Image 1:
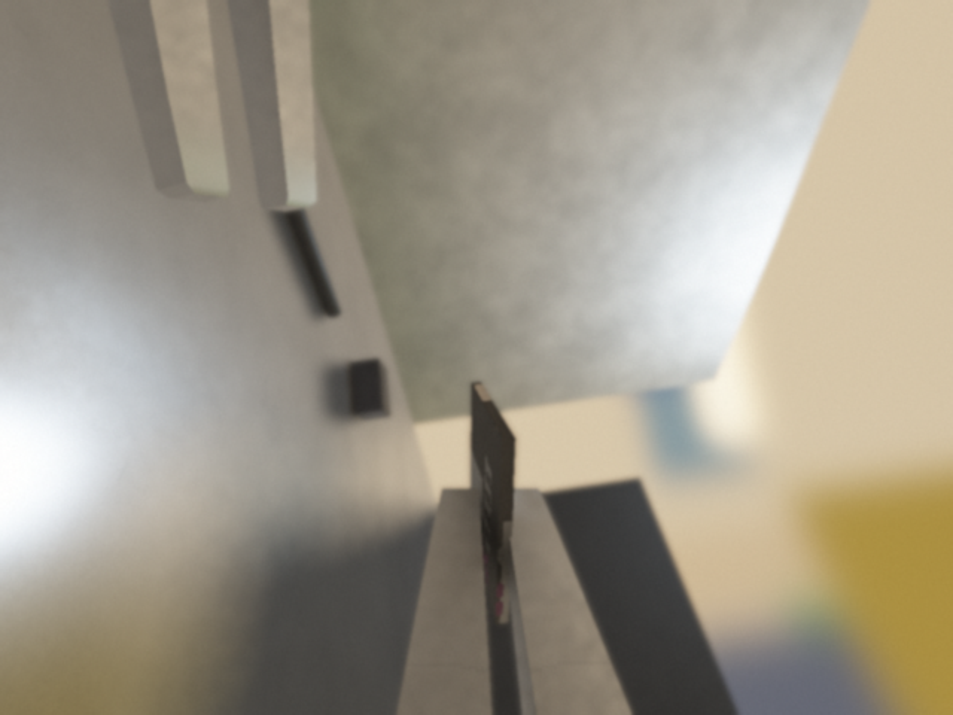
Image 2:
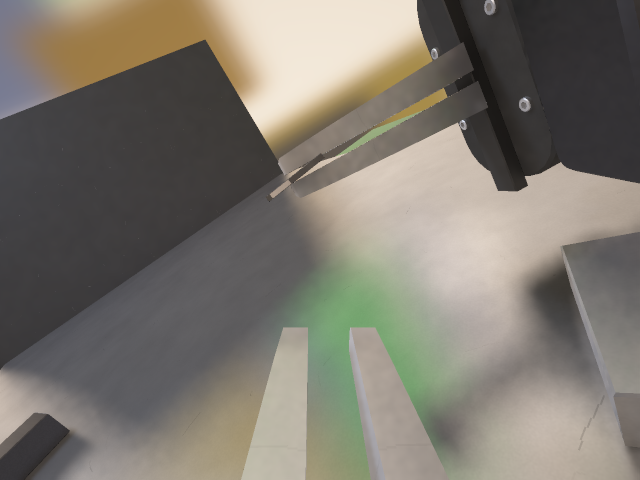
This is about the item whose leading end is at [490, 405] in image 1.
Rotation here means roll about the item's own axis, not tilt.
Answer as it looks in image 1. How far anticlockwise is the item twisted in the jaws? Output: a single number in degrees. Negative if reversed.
9

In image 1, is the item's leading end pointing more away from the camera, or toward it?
Toward
